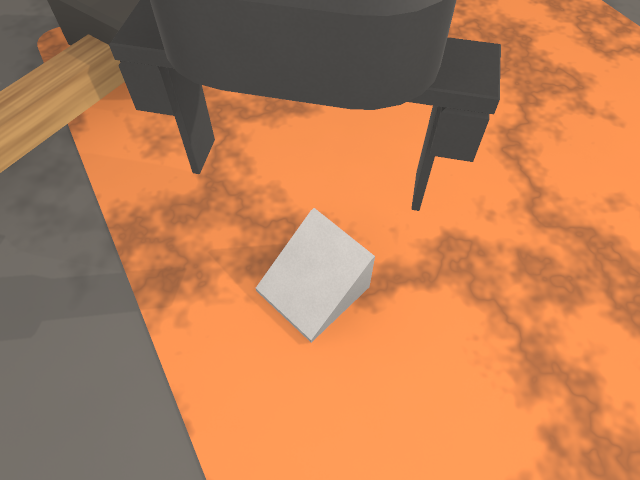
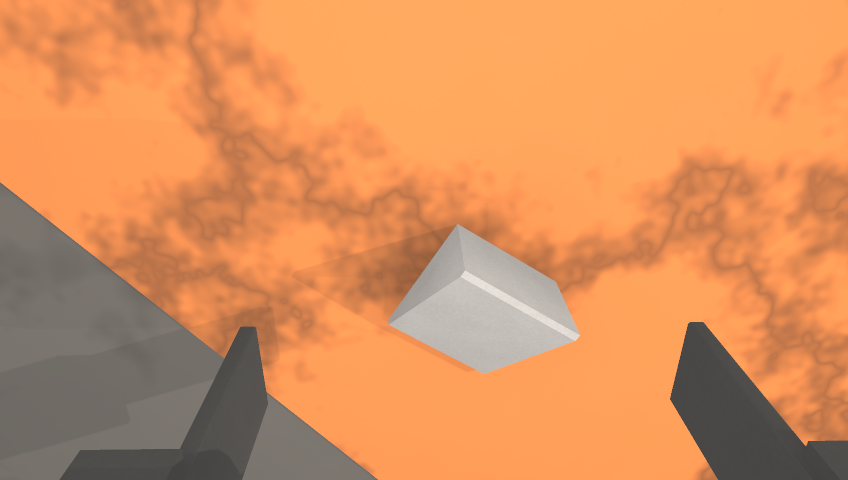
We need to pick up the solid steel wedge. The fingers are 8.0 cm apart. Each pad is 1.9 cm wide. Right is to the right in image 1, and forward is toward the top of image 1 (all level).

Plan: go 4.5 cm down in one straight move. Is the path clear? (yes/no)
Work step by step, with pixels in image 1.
Path of the gripper's tip: (308, 173) to (310, 238)
Height above the table: 5.5 cm to 1.0 cm
Nothing is in the way.
Answer: yes
